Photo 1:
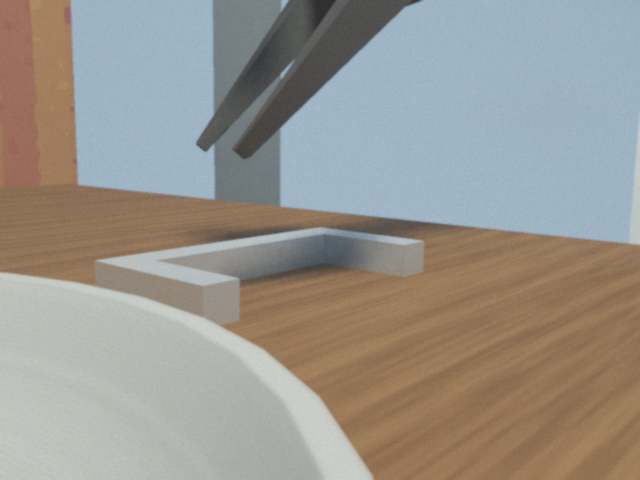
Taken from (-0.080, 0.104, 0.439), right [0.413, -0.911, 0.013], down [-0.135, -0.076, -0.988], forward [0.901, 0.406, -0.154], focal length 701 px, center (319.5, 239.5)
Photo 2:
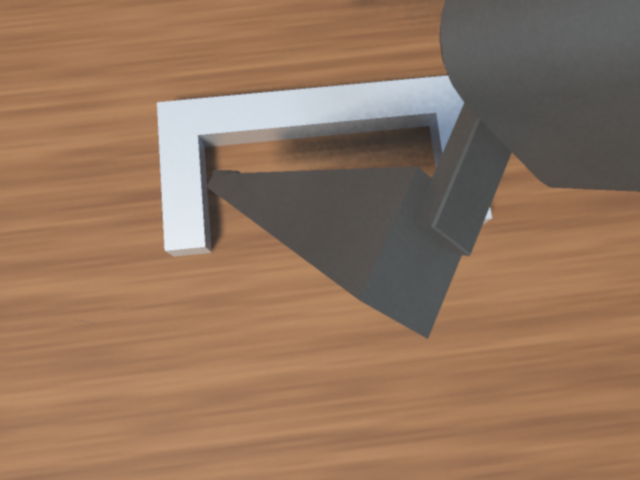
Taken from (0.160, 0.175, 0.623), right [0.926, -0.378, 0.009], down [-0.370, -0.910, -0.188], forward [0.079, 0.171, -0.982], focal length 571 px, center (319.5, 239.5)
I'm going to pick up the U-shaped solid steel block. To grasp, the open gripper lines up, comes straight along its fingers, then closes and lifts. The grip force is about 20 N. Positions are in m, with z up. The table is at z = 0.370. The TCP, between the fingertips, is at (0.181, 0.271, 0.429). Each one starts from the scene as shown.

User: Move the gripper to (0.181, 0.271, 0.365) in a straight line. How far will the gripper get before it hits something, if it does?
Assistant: About 0.058 m

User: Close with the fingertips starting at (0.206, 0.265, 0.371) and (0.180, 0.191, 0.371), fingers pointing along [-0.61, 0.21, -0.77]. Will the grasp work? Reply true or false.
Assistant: false

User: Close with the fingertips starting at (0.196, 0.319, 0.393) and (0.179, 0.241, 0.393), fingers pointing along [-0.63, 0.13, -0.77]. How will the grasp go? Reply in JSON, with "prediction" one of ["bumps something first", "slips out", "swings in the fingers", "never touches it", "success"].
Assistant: {"prediction": "never touches it"}

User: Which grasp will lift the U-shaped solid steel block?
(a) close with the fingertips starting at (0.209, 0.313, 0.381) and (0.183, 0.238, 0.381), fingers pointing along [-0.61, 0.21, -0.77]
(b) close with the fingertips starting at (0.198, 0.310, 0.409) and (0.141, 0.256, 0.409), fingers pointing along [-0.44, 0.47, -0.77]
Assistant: (a)

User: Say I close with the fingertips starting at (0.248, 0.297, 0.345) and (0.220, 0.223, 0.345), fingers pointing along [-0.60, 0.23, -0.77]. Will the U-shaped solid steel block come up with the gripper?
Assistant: No

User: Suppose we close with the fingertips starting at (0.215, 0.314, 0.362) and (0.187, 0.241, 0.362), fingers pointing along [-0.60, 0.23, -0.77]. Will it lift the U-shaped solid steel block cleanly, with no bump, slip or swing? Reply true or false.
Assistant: false
